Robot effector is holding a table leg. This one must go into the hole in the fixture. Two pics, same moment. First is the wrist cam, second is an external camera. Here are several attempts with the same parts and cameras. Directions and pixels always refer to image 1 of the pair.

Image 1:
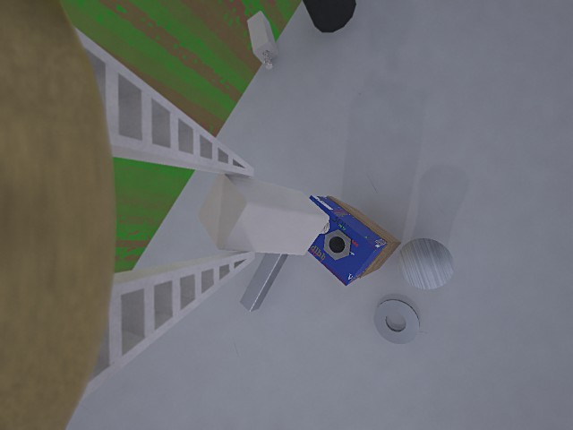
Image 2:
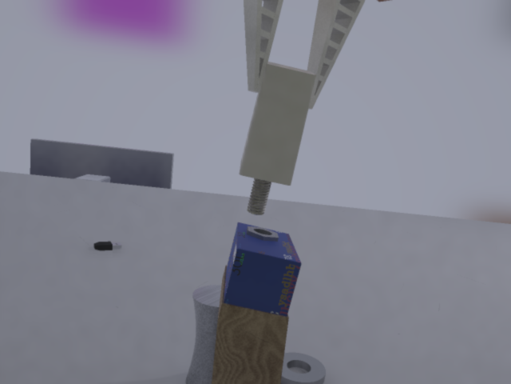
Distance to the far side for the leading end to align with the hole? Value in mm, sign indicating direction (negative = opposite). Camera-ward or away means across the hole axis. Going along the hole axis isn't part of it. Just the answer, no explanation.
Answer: -1.1

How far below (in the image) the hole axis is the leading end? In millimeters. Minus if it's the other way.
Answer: -13.3
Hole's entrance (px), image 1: [336, 244]
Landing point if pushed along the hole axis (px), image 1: [331, 225]
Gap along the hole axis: 12.5 mm

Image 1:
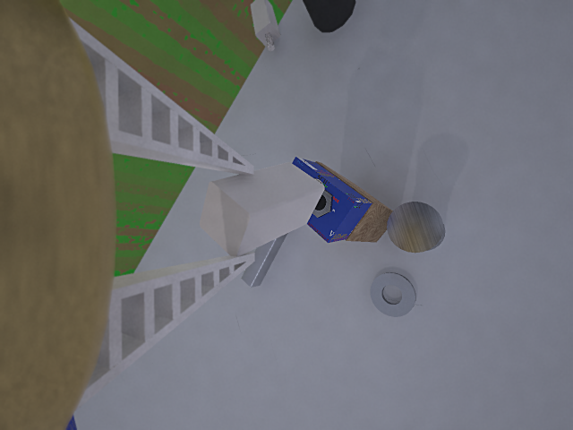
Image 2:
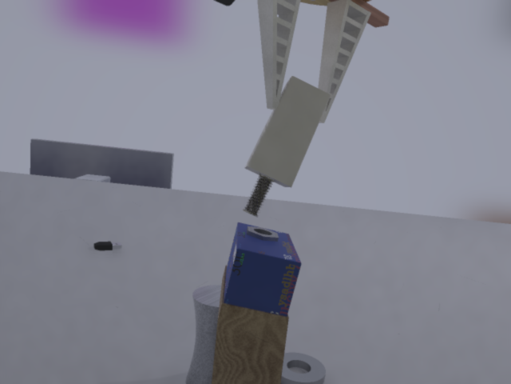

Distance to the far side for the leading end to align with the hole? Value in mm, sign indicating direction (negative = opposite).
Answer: 2.5

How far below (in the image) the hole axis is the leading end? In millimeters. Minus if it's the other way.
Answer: -9.9
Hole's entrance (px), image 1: [318, 202]
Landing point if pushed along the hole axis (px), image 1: [323, 187]
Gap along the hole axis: 9.0 mm

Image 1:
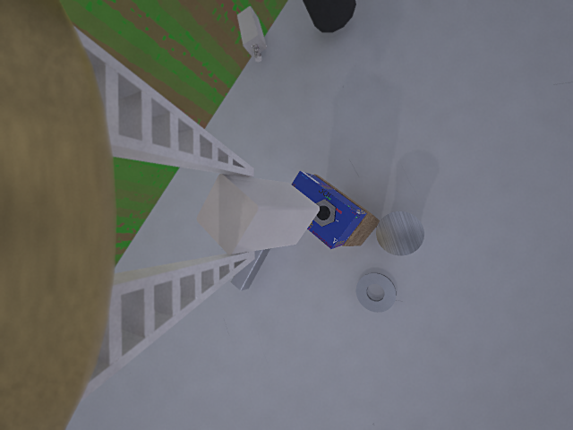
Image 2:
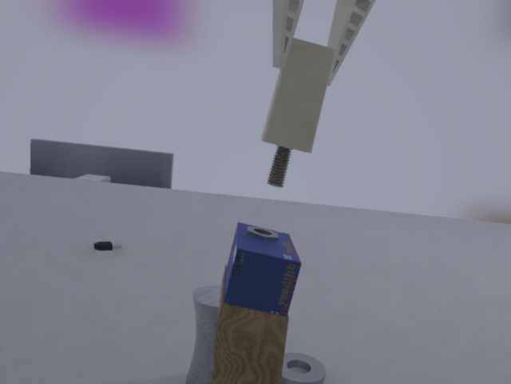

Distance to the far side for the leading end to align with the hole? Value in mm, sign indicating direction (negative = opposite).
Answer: 0.0

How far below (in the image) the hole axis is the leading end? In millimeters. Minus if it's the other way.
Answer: 0.0
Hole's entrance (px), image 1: [323, 212]
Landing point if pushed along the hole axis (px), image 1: [323, 212]
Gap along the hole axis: 27.6 mm
